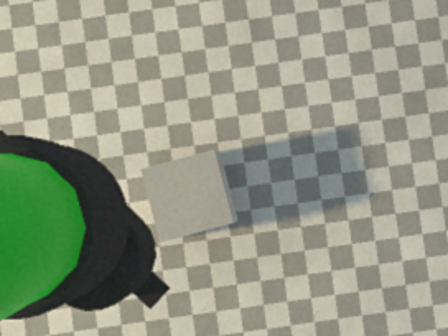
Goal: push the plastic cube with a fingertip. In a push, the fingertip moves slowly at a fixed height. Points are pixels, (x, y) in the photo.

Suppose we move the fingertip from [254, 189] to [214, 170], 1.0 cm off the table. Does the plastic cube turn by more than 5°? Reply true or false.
true
